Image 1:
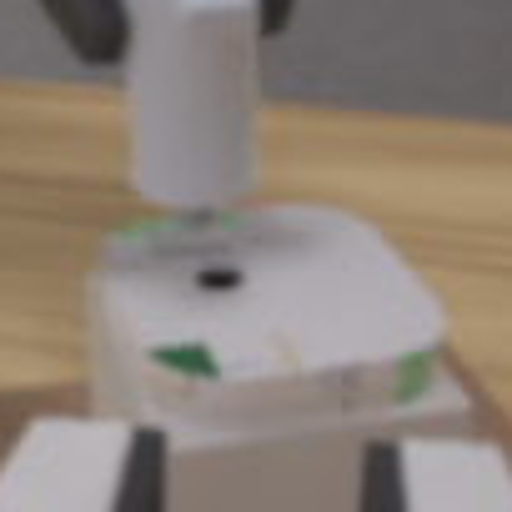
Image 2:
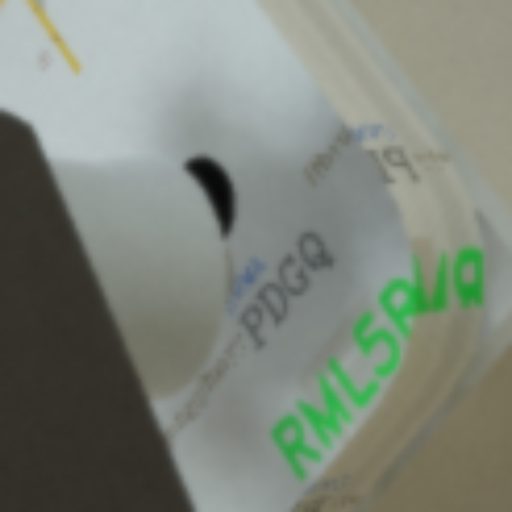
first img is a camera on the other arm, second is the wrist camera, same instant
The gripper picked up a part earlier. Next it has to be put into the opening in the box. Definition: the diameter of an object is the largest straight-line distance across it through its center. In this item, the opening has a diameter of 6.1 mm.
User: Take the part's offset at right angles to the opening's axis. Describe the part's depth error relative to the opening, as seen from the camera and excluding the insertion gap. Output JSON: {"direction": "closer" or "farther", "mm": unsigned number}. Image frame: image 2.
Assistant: {"direction": "closer", "mm": 5}
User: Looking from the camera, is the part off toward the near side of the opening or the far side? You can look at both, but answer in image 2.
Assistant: Near side
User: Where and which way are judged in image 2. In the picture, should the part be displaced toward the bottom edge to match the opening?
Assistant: No
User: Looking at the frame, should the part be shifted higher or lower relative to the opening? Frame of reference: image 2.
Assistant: Higher
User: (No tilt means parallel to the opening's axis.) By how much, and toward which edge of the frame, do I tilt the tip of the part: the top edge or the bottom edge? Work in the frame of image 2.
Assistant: 4.0° toward the top edge
